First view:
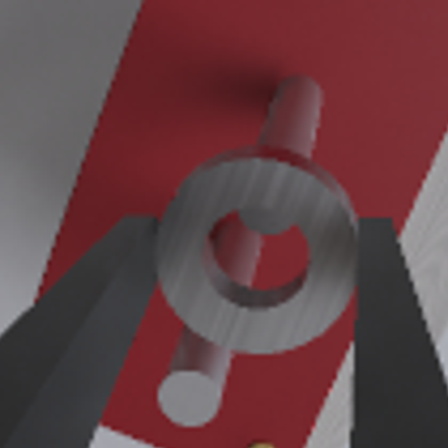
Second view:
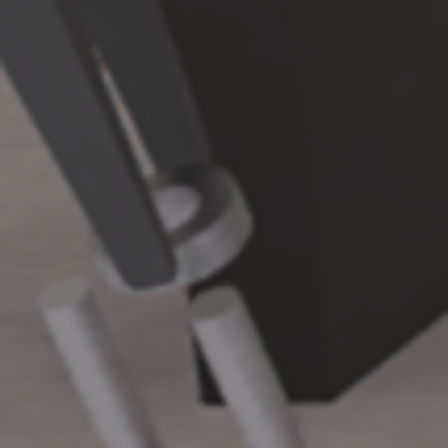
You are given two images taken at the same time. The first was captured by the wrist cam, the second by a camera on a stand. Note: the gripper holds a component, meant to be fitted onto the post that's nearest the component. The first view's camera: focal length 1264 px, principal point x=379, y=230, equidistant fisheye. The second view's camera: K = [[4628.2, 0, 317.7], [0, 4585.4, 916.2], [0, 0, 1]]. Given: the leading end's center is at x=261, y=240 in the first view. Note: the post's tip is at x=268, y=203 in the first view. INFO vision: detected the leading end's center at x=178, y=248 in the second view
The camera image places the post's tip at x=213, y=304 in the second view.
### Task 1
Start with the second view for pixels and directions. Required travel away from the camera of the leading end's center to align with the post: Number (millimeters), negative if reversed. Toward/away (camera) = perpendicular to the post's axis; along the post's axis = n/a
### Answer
-0.5
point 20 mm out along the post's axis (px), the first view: x=249, y=270
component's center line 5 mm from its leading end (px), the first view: x=256, y=257
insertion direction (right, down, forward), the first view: [-0.01, -0.30, 0.96]
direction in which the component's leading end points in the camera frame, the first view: [-0.01, -0.30, 0.96]
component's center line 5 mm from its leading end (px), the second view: x=162, y=213
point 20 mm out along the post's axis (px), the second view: x=149, y=162
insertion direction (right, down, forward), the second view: [0.34, 0.72, 0.61]
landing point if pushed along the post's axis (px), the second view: x=203, y=305
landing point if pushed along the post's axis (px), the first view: x=268, y=214
